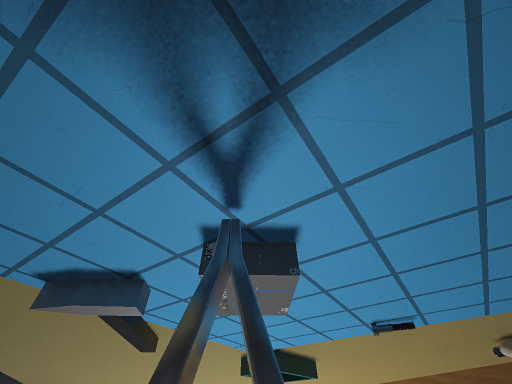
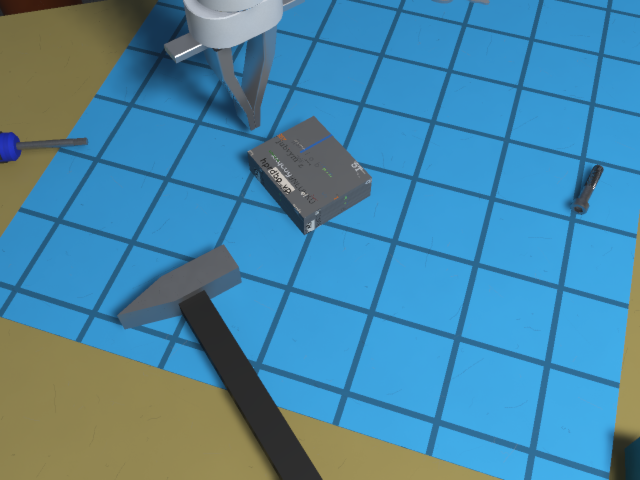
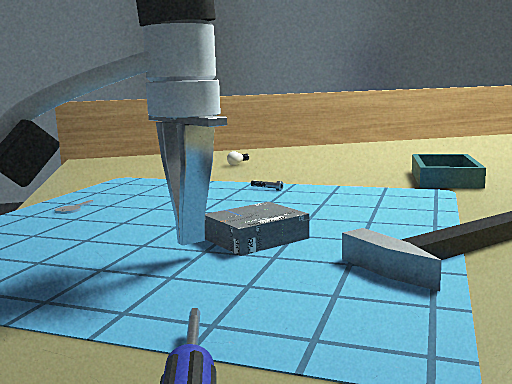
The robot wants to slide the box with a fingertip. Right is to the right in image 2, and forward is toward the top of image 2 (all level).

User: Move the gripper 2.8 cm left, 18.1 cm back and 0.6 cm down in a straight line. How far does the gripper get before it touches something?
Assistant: About 3.1 cm
